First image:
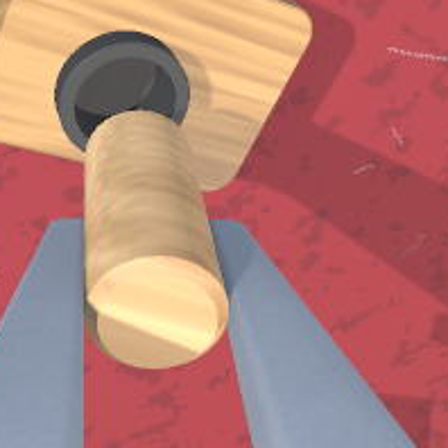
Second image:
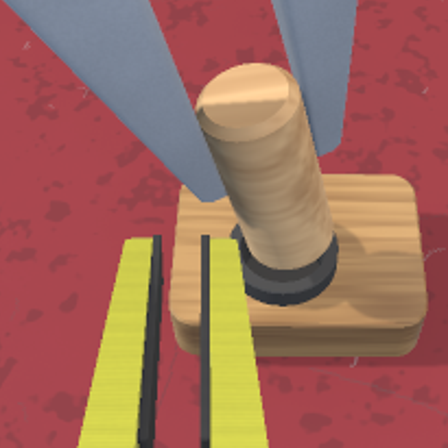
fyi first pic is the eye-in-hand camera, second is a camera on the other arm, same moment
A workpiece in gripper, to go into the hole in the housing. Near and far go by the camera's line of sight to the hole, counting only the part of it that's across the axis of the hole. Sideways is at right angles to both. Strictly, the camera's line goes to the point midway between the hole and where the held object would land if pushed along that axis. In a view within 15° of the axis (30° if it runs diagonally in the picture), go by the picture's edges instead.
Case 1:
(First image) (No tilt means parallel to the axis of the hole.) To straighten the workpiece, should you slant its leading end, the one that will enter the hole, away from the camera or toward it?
toward
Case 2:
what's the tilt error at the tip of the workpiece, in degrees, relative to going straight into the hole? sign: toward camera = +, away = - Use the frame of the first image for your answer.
-7.3°
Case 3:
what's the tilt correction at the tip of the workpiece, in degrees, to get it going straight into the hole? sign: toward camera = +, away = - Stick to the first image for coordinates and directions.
+7.3°
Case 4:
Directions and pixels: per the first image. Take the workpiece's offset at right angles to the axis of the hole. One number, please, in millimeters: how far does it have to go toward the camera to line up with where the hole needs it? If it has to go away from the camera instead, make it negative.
+5 mm
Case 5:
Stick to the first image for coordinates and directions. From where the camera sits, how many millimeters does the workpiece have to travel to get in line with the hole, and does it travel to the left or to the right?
2 mm, to the right
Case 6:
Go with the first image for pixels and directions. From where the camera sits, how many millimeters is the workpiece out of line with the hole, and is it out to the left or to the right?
2 mm, to the left
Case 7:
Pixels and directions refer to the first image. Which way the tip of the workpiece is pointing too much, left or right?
It points too much to the right.
